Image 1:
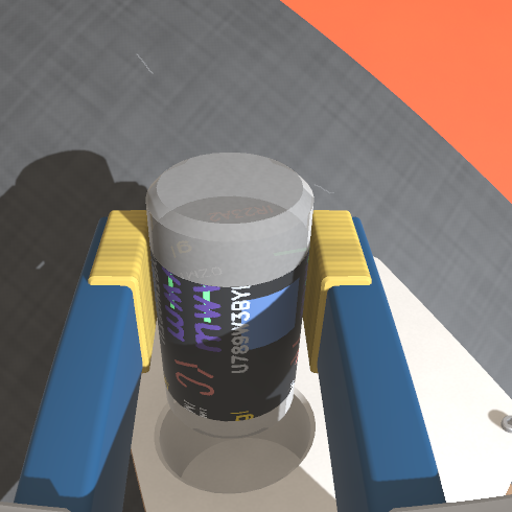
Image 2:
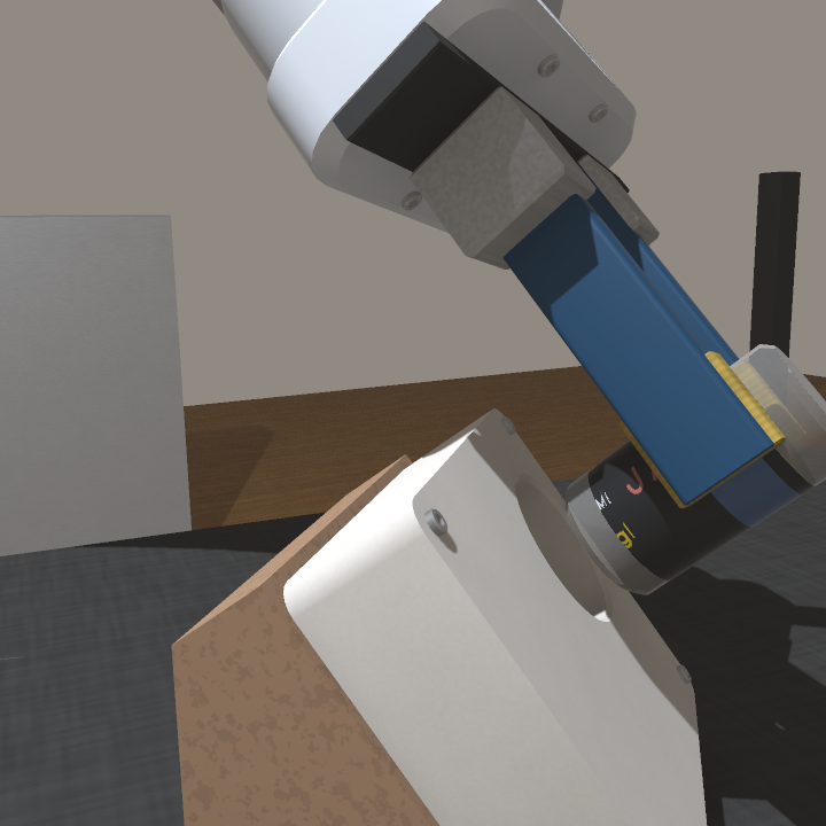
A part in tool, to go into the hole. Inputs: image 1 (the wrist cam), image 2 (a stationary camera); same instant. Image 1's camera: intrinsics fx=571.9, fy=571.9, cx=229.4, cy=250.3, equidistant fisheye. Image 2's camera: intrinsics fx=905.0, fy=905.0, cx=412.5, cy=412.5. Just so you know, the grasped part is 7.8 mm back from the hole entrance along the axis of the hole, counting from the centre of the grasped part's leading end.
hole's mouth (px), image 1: [234, 426]
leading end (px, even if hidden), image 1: [229, 392]
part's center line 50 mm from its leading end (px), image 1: [229, 204]
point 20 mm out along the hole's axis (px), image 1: [224, 366]
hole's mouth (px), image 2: [564, 545]
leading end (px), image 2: [603, 542]
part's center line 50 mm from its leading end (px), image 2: [797, 407]
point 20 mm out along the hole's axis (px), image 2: [640, 499]
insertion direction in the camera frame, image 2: [-0.78, 0.55, 0.31]
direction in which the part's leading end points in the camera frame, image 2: [-0.70, 0.60, 0.39]
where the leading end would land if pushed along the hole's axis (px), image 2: [573, 559]
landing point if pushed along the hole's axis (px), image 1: [233, 414]

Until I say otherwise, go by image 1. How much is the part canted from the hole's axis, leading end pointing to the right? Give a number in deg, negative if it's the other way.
-5.5

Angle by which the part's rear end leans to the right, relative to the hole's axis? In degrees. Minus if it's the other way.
+5.5

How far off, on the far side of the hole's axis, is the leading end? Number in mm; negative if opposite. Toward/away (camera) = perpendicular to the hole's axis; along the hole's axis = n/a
+3.8

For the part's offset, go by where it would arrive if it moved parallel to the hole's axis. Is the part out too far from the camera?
Yes

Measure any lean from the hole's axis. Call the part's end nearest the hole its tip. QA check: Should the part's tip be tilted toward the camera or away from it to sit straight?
The tip should be tilted 4.0° toward the camera.

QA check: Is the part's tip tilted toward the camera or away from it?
The tip is tilted 4.0° away from the camera.

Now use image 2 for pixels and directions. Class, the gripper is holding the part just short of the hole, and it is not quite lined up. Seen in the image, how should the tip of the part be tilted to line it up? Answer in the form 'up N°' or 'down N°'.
up 3.7°

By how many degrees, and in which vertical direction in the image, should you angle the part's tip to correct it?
3.7° up
